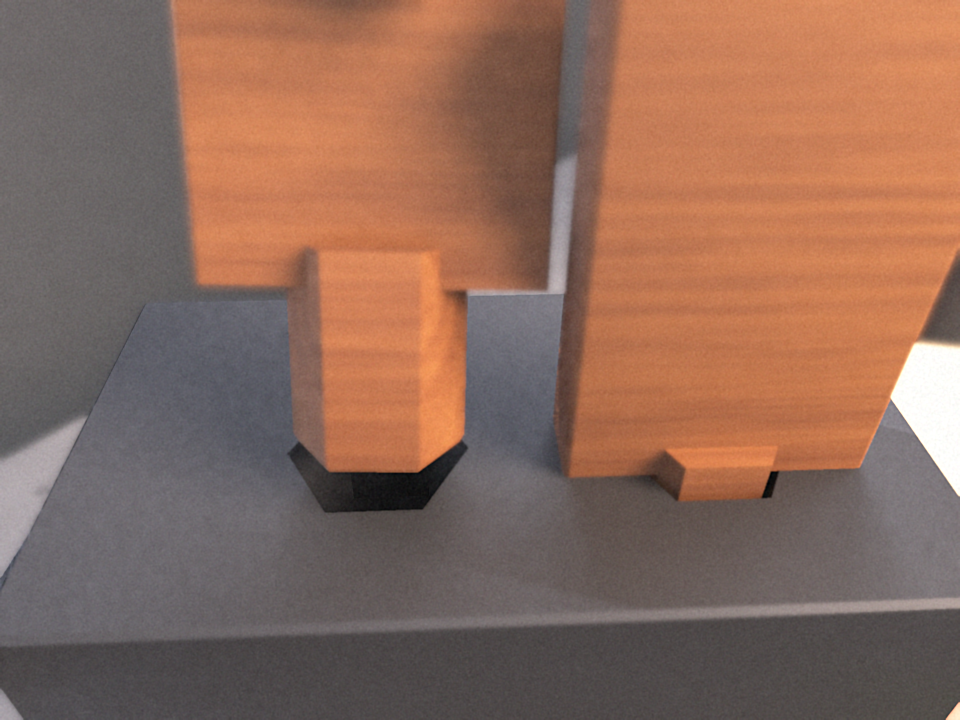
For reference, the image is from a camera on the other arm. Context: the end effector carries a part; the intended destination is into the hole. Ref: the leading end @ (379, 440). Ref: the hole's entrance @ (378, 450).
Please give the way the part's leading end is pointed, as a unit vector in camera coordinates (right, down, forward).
[-0.03, 0.95, 0.31]

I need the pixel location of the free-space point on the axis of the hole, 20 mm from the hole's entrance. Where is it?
(357, 250)

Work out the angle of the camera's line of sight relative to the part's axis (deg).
66

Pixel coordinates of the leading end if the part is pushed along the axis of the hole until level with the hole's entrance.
(381, 466)

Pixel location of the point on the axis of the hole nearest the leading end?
(375, 425)

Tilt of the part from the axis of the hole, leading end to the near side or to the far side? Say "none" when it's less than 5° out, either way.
Near side

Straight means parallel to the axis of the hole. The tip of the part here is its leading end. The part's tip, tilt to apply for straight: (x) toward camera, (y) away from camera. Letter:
y

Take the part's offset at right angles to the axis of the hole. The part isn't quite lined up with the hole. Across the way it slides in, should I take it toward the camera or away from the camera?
away

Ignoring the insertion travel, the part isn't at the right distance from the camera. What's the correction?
Move it farther from the camera.

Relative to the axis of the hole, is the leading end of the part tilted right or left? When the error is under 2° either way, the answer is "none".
Left
